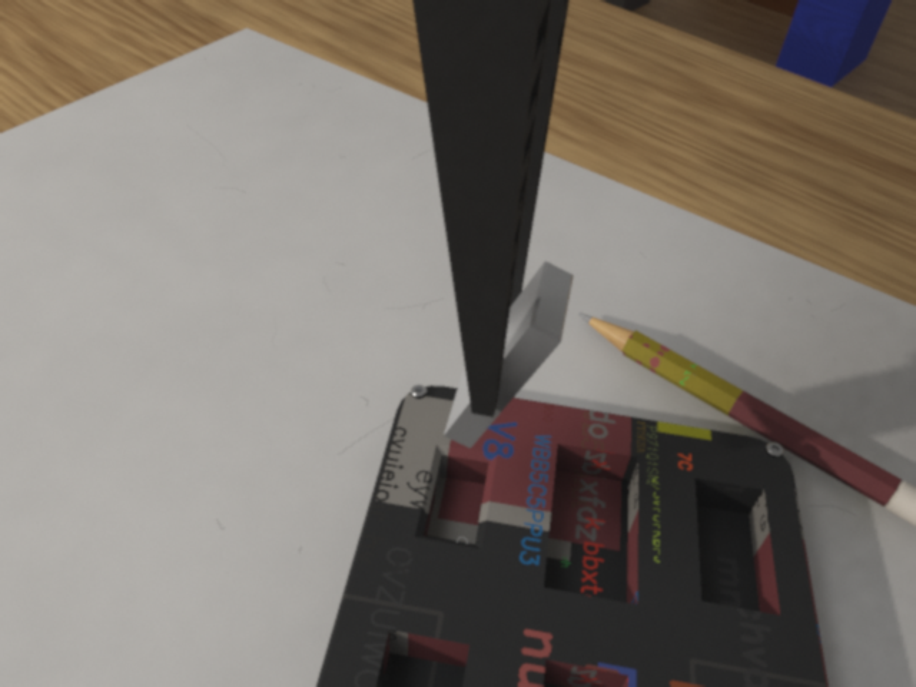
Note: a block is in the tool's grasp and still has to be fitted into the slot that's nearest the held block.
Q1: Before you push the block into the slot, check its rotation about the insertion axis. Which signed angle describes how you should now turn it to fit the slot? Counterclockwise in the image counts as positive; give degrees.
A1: +3°

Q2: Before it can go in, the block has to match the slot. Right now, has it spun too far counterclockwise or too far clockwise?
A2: clockwise

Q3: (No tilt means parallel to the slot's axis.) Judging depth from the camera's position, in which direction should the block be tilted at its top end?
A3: Away from the camera's position

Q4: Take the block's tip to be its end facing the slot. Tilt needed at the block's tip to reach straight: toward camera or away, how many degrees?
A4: Toward, 3°

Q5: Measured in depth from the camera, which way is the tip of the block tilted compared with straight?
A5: Away from the camera

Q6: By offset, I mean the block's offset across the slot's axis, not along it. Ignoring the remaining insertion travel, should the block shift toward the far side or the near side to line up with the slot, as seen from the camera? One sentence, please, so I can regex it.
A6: It should shift toward the far side.

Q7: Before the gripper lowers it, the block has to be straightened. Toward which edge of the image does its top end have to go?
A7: Left
